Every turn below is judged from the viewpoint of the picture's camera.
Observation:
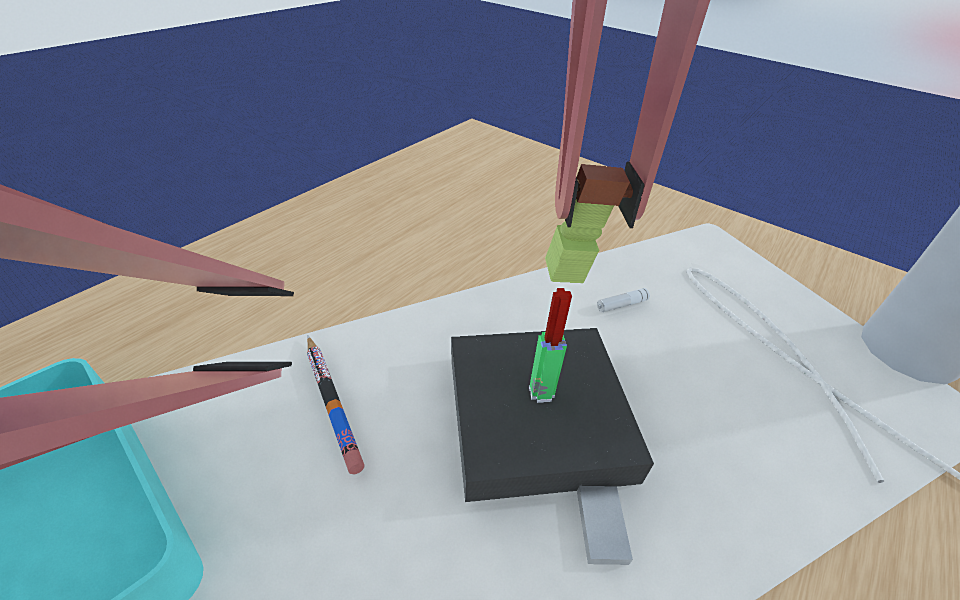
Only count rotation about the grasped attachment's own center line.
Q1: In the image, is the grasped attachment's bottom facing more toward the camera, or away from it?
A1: Away

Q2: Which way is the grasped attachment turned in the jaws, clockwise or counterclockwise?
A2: Counterclockwise

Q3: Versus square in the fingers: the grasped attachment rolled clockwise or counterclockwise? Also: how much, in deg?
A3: 5 degrees counterclockwise
